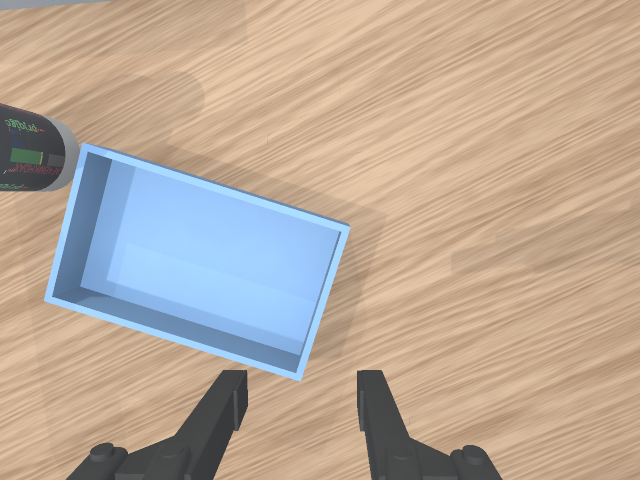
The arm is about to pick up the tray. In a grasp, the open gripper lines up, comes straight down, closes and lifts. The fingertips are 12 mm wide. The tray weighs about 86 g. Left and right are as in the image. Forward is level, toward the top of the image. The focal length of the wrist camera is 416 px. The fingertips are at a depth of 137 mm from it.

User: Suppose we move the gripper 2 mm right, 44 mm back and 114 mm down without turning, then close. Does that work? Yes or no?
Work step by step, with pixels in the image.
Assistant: Open fingertips: [290, 371] and [348, 371]
Their height above the table: 16 mm
Way in: a finger hits the tray at [287, 372].
Answer: No

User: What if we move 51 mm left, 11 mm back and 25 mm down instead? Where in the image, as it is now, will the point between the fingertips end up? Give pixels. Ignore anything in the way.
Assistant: [176, 384]

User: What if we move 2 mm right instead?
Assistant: [308, 388]

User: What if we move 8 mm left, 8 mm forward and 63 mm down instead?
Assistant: [294, 311]
